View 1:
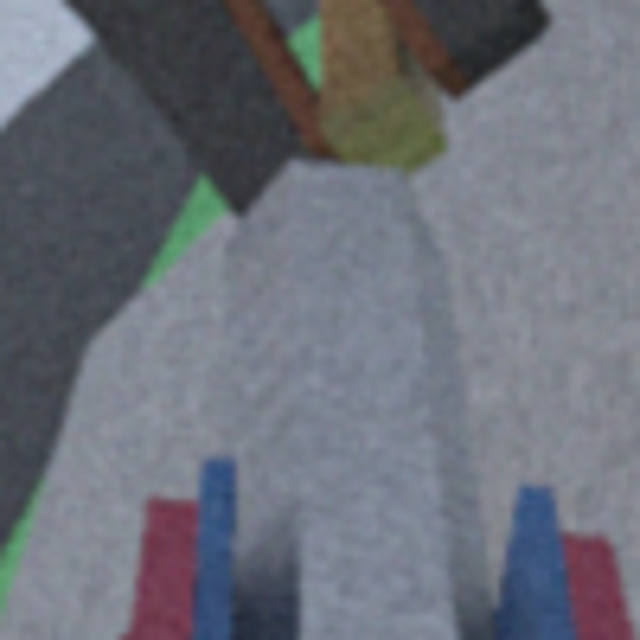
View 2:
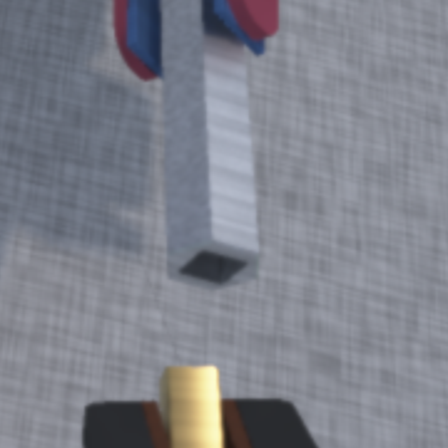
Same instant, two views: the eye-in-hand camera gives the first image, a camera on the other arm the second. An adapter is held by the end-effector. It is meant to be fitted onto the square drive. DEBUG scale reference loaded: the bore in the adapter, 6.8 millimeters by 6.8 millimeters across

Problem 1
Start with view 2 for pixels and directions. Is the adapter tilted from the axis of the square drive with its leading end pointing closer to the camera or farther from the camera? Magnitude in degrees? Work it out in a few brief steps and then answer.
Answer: Leading end at (212, 267)
30 mm back along its center line: (203, 81)
If it were straight, that would be at (199, 69)
The difference has a component of 11.1 px farther from the camera
At about 3.71 px/mm, that's 11.1 / 3.71 = 3.0 mm
Its rear end leans asin(3.0 / 30) = 6° that way, so its leading end points closer to the camera
Answer: 6° closer
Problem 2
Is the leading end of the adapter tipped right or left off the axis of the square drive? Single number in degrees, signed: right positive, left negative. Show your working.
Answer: Leading end at (212, 267)
30 mm back along its center line: (203, 81)
If it were straight, that would be at (199, 69)
The difference has a component of 3.5 px right
At about 7.26 px/mm, that's 3.5 / 7.26 = 0.5 mm
Its rear end leans asin(0.5 / 30) = 1° that way, so its leading end points left
Answer: -1
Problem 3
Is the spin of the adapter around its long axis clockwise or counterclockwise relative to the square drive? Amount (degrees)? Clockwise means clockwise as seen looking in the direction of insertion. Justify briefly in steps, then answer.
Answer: Across its leading end, its midline runs from (169, 255) to (255, 279)
Matched to the square drive, that would run from (164, 263) to (261, 271)
So it's rolled about 20° counterclockwise
Answer: 20° counterclockwise
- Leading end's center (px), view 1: (335, 248)
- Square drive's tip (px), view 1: (384, 137)
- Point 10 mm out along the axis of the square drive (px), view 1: (388, 193)
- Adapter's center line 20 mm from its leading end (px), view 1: (345, 431)
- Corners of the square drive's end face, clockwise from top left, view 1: (316, 125), (398, 73), (451, 150), (371, 201)
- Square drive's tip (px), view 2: (188, 375)
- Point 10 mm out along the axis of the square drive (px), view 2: (184, 298)
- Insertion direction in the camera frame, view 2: [-0.06, 0.84, -0.54]
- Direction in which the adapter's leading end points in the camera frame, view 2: [-0.09, 0.78, -0.62]
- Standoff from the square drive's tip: 14.4 mm
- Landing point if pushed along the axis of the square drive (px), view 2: (219, 376)
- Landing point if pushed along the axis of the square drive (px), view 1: (334, 164)
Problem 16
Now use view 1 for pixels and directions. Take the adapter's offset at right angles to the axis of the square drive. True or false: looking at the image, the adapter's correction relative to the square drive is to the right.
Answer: True
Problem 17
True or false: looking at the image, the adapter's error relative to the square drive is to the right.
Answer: False
